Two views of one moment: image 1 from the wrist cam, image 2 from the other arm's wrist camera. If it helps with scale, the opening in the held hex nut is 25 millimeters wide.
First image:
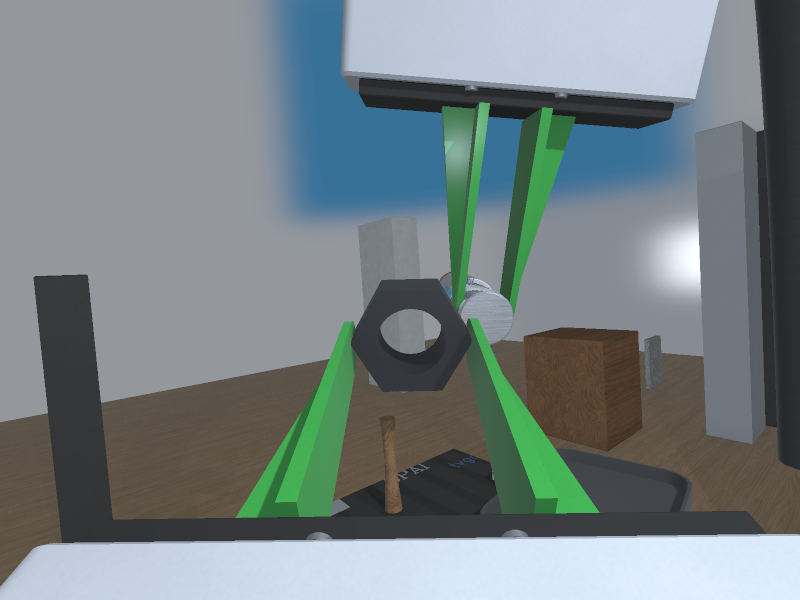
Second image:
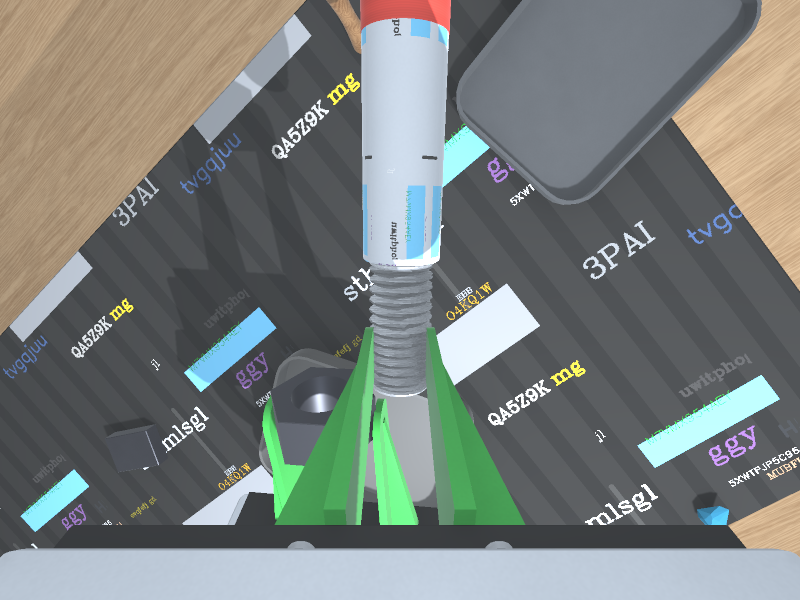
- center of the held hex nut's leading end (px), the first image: [410, 325]
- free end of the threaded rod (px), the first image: [486, 318]
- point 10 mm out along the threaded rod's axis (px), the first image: [490, 322]
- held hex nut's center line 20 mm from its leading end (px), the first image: [411, 342]
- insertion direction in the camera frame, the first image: [0.03, -0.12, 0.99]
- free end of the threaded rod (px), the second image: [399, 383]
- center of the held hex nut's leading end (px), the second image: [321, 393]
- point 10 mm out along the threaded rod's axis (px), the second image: [399, 406]
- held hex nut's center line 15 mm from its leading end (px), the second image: [325, 422]
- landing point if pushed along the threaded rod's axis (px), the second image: [321, 377]
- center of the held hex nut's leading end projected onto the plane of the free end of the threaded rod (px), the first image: [410, 322]
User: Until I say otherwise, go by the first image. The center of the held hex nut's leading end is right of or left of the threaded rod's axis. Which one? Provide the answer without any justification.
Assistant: left
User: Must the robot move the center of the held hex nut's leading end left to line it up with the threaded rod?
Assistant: no
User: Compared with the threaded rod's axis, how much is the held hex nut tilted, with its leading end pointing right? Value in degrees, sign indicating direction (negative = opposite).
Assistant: -1.0
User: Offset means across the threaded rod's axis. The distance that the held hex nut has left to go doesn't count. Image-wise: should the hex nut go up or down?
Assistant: Up
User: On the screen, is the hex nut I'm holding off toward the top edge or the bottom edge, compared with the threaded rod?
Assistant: bottom
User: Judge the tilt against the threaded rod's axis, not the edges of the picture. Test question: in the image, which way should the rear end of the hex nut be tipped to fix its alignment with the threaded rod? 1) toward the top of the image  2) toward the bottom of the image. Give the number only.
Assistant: 1
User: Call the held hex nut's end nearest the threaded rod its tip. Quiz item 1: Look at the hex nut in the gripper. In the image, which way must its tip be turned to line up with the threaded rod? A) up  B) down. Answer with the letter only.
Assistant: B
